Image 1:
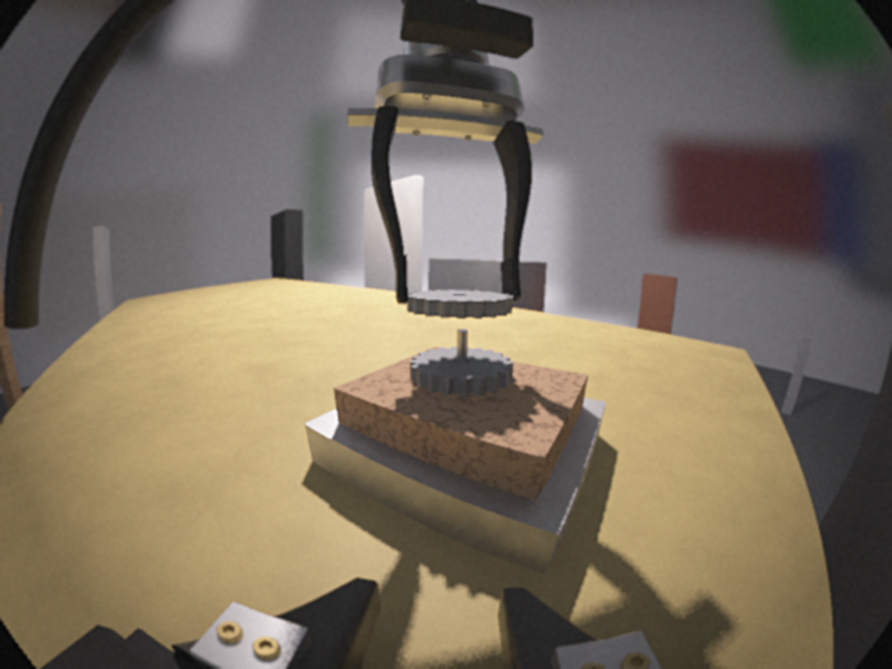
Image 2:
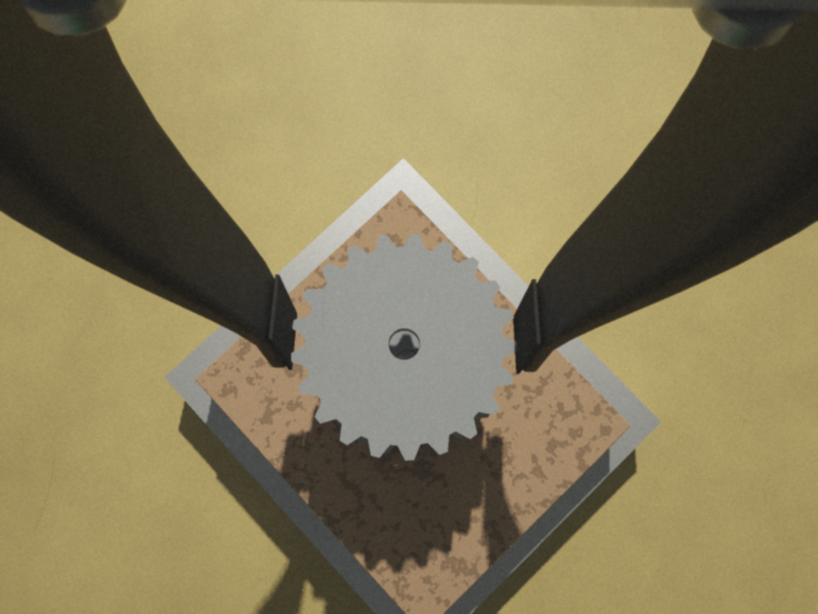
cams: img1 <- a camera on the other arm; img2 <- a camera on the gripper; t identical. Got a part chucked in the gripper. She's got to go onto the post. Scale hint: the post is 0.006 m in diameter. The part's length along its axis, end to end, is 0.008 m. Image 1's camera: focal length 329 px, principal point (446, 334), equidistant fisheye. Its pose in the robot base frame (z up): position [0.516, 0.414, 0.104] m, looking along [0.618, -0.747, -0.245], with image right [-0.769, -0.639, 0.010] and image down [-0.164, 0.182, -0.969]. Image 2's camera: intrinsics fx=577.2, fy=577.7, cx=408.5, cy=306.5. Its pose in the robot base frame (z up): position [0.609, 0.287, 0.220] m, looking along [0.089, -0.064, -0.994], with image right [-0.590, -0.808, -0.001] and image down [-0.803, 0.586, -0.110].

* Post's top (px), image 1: (462, 330)
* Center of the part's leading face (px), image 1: (459, 310)
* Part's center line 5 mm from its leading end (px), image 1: (459, 300)
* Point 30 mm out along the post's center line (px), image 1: (463, 269)
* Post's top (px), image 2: (407, 361)
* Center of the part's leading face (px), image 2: (404, 346)
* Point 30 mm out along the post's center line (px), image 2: (407, 359)
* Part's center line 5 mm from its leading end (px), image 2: (404, 344)
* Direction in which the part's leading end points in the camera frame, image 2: [-0.01, 0.13, 0.99]
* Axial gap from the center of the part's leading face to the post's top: 0.96 cm
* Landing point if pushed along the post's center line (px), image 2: (404, 347)
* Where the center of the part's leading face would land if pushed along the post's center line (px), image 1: (459, 328)
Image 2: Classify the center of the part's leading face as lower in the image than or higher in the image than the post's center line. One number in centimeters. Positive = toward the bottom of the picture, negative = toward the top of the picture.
-0.38
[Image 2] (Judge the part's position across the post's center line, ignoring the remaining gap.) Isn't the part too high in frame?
Yes
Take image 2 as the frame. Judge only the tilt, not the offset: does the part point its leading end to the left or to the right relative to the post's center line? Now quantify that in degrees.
Left, 1 degree
